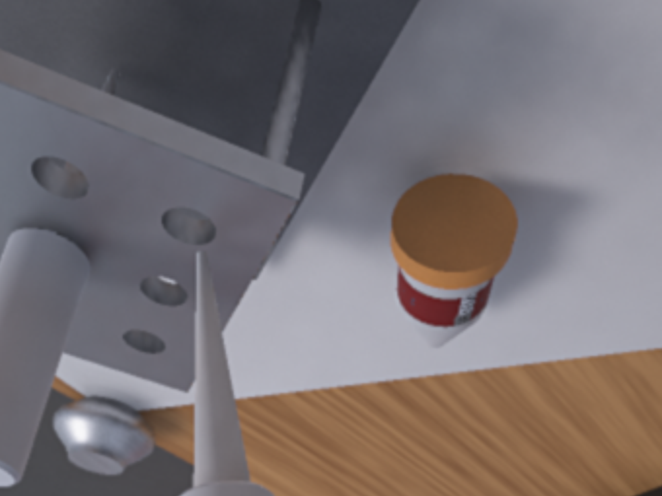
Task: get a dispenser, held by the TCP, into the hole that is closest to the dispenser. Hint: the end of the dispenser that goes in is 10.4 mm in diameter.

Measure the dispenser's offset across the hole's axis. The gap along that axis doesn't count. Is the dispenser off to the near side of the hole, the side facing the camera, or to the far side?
far
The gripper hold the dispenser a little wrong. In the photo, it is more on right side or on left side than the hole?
Right side
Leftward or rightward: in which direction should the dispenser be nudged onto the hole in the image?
Leftward
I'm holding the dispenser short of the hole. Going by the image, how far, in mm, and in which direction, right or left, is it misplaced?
3.9 mm, right
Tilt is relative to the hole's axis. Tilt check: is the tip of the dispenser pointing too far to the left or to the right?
left
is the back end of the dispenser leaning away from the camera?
no
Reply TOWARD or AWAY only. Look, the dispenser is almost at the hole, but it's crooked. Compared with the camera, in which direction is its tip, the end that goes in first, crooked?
AWAY
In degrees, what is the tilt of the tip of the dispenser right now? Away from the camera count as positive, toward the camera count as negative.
+8°
